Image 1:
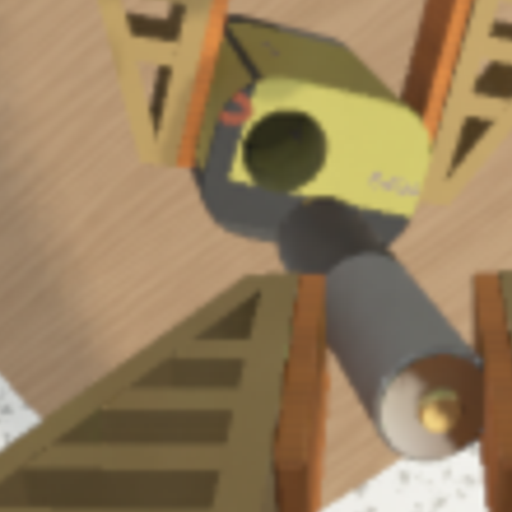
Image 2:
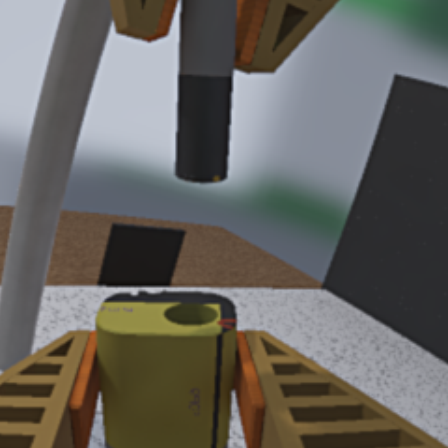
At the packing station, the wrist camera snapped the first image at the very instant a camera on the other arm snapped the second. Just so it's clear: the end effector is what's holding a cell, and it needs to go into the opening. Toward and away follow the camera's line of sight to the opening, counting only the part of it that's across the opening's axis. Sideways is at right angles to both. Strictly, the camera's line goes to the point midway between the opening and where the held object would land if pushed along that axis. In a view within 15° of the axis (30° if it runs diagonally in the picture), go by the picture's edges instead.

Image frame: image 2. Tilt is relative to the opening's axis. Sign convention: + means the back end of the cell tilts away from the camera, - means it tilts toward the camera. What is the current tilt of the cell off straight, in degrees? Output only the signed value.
-4

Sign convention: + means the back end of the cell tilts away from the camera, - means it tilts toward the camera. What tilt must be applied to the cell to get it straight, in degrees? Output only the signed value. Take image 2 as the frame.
+4

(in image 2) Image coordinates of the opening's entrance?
(191, 313)

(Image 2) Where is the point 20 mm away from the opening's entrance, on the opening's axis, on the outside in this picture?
(192, 223)

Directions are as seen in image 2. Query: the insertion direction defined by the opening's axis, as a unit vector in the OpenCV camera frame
[0.00, 0.91, 0.42]

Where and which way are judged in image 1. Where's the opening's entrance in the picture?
(284, 151)

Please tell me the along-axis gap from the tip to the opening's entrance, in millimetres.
29.3 mm

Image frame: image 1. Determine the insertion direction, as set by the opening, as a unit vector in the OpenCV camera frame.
[-0.29, -0.38, 0.88]

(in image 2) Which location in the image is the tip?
(201, 177)

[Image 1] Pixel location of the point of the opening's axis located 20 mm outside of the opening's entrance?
(318, 205)

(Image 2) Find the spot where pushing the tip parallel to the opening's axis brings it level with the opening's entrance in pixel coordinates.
(198, 312)

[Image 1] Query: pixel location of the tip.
(321, 239)

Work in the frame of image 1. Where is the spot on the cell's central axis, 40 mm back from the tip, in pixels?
(423, 387)

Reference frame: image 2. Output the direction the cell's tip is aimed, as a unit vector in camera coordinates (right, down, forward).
[-0.03, 0.87, 0.49]

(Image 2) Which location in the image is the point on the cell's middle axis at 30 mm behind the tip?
(207, 25)

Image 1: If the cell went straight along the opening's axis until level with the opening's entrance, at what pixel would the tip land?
(271, 154)

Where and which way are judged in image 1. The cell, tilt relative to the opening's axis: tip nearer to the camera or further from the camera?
further

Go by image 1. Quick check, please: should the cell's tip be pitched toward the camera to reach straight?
Yes
